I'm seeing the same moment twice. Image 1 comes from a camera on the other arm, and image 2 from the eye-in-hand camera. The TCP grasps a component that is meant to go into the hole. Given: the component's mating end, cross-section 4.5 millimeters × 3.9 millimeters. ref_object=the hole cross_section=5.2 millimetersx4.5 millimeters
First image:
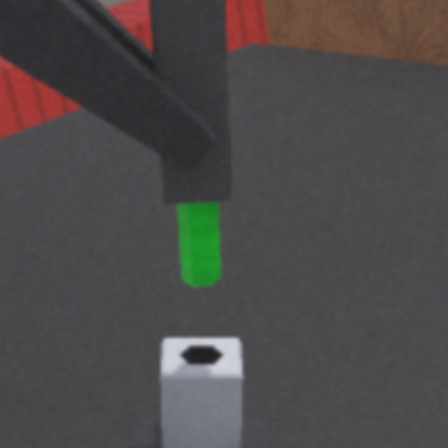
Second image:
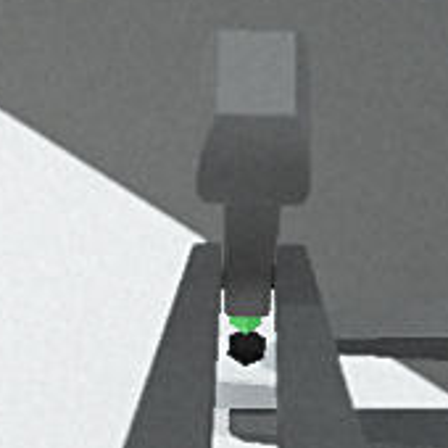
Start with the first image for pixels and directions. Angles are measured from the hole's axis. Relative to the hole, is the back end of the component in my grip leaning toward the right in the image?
No
